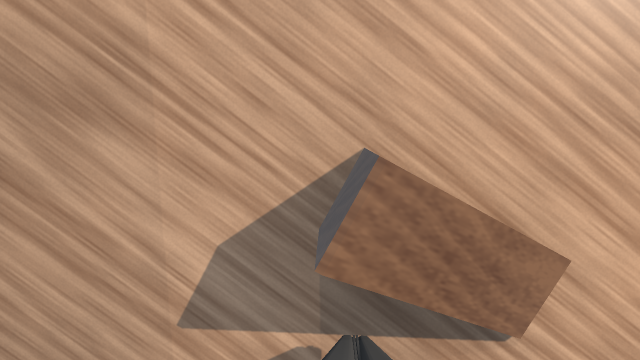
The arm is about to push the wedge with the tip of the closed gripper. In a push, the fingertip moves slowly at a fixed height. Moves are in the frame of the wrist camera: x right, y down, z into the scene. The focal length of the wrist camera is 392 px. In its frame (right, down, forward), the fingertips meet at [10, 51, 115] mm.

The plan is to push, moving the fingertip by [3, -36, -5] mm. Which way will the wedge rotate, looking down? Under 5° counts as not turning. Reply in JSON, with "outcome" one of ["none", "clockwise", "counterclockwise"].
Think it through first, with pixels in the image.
The push goes from [354, 352] to [366, 232].
In the image, it goes mostly up.
The center of mass is at [423, 239].
The push's line passes left of the center of mass.
Pushing up, left of the center of mass, turns it clockwise.
Answer: {"outcome": "clockwise"}
